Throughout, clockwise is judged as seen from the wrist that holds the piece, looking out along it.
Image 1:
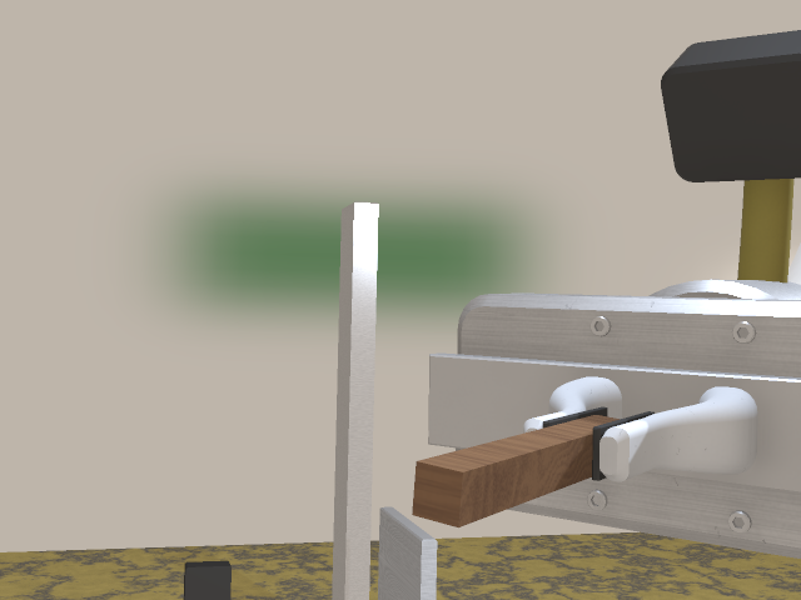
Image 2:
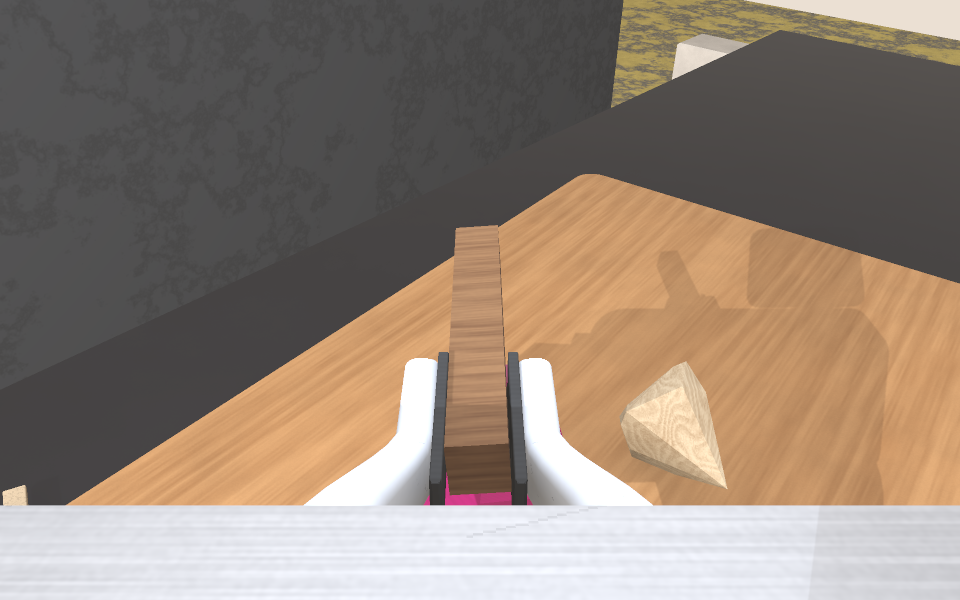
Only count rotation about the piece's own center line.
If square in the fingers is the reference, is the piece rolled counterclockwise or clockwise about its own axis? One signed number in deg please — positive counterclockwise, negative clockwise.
4
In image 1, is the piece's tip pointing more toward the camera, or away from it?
toward
